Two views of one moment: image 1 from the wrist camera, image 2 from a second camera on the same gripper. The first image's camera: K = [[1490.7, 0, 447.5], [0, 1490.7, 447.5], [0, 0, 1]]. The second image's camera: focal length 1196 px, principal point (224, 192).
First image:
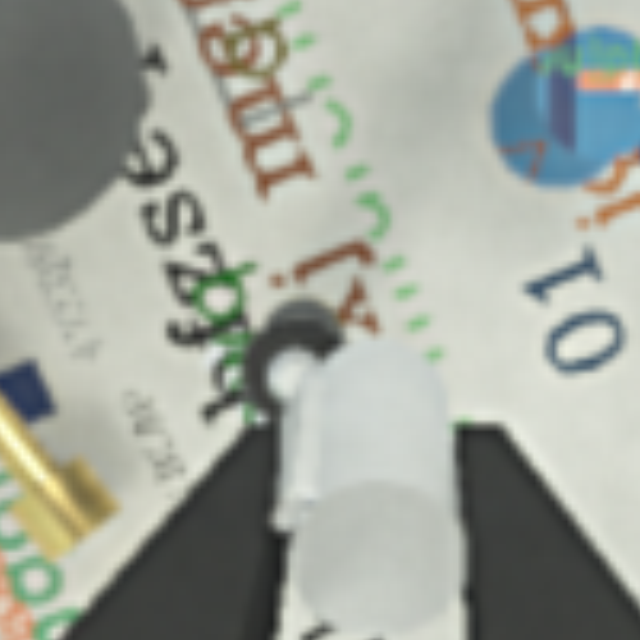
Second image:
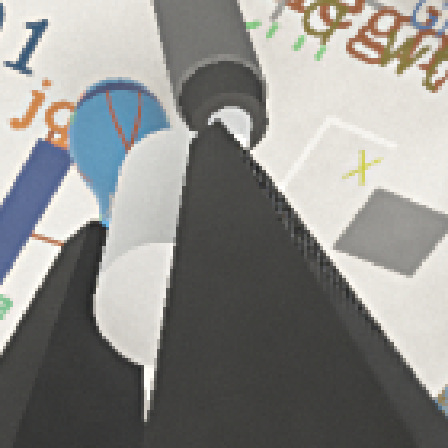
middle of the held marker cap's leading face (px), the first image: (377, 405)
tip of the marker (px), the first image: (295, 380)
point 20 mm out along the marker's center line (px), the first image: (292, 395)
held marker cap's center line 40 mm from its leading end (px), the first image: (378, 556)
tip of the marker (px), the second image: (234, 145)
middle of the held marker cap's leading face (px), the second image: (175, 181)
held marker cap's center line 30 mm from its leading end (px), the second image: (168, 267)
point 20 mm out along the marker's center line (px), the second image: (257, 224)
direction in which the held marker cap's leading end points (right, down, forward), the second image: [-0.01, -0.38, 0.93]
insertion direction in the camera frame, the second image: [-0.15, -0.59, 0.80]
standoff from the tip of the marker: 2.8 mm
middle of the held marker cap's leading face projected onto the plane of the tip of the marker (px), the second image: (173, 170)
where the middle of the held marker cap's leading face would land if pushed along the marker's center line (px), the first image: (376, 403)

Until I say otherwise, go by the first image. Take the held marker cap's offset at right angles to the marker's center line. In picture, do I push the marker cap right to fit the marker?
No

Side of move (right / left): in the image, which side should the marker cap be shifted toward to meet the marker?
Left

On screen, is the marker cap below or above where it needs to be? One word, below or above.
below

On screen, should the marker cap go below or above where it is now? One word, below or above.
above

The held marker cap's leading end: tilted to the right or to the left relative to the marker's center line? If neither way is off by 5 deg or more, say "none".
none

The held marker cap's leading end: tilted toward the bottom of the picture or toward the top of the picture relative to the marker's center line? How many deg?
up, 16.1 deg

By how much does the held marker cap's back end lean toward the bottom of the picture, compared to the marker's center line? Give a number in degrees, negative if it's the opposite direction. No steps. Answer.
+16.1

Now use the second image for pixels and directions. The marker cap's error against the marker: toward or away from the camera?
Away

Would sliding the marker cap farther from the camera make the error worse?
Yes
